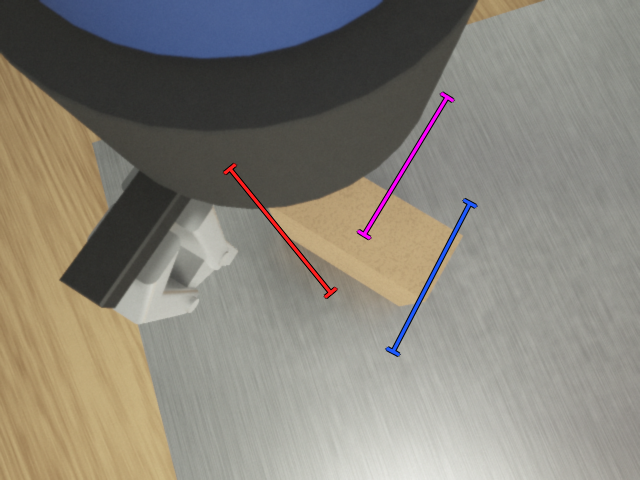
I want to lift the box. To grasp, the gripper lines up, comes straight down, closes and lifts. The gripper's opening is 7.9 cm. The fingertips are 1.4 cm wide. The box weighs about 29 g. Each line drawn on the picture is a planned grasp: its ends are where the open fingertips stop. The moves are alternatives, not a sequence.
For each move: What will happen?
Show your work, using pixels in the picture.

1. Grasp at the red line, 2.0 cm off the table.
Open fingertips: [229, 168] and [330, 292]
Way in: clear.
The fingers overlap it by 3.1 cm from their tips.
They meet a corner or a slope.
That's too steep for friction to hold.
Answer: It slips out as the fingers close.

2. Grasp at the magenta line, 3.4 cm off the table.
Open fingertips: [364, 234] and [447, 97]
Way in: a finger hits the box at [383, 235].
Answer: A finger hits the box on the way in.
